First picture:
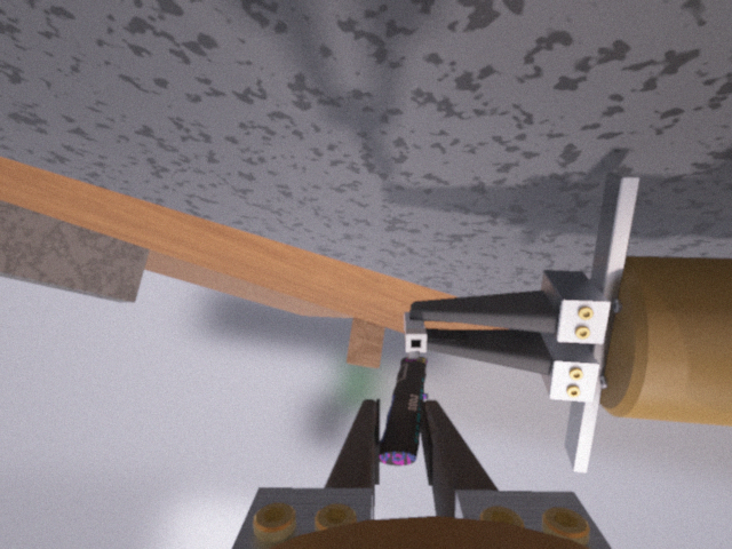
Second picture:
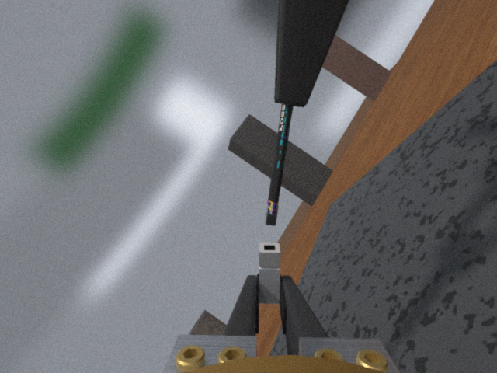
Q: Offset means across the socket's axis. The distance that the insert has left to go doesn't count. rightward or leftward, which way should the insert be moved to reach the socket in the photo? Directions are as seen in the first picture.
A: rightward
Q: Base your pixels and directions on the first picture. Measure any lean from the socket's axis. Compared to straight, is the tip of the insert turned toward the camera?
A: No
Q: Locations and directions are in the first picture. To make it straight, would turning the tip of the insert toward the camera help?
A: Yes
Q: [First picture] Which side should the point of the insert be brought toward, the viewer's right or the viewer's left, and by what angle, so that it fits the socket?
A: The viewer's left, 6°
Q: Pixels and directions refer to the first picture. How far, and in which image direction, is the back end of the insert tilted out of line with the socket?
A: 6° to the left
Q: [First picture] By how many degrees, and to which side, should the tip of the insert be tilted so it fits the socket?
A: 6° to the left
